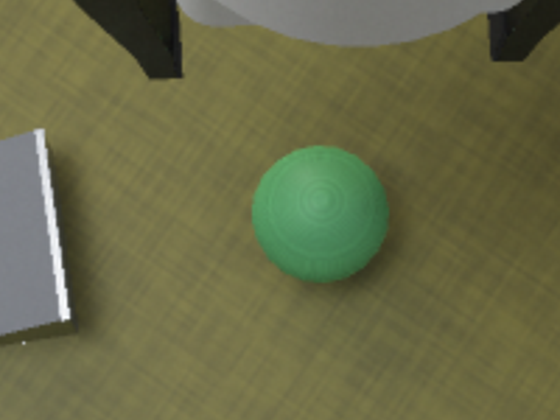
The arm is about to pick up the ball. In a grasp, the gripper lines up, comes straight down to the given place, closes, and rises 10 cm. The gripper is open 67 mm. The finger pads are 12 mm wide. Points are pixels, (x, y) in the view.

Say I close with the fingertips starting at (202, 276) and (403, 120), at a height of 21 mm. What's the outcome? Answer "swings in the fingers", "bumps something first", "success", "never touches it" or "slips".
success
